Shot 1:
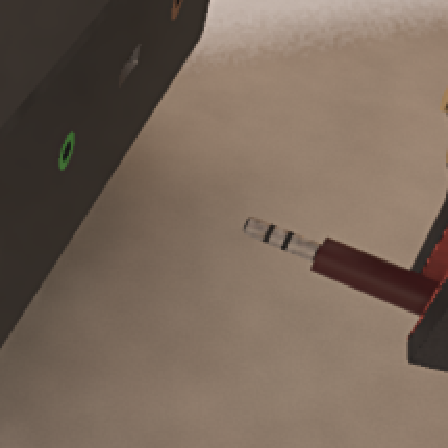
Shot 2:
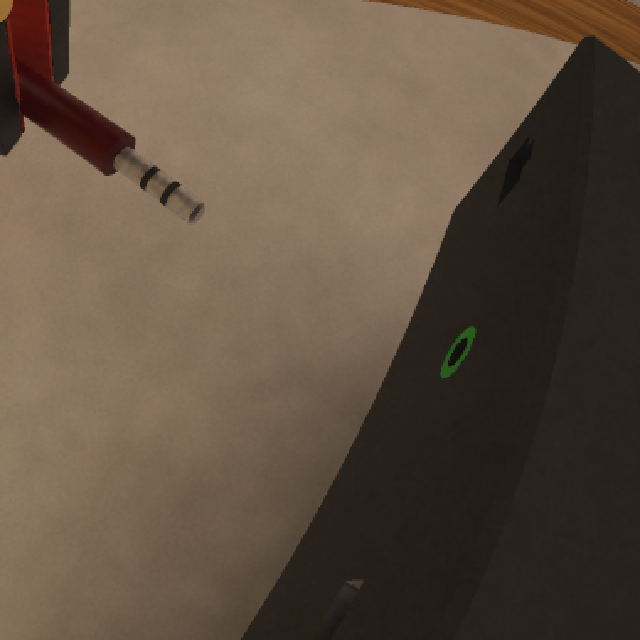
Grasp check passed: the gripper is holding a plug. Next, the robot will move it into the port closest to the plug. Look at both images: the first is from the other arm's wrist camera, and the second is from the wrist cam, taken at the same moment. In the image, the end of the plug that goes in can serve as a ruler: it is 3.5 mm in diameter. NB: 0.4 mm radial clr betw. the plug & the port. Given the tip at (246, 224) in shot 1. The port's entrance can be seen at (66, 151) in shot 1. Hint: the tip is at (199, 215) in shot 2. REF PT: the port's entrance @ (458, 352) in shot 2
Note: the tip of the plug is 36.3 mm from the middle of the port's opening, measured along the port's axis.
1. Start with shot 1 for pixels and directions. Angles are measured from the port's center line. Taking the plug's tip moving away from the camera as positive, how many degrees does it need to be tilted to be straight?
-8°
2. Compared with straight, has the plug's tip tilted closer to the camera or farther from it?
Farther from the camera.
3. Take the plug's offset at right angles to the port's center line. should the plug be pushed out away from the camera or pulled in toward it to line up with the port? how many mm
pulled in toward the camera, 2.8 mm
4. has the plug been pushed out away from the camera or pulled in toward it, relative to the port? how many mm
pushed out away from the camera, 2.8 mm
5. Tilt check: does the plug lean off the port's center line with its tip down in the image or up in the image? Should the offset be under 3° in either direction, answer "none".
Up
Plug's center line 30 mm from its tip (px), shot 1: (409, 290)
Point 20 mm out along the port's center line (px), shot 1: (165, 180)
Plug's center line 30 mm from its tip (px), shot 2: (38, 98)
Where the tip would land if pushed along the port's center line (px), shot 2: (440, 366)
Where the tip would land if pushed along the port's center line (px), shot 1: (65, 169)
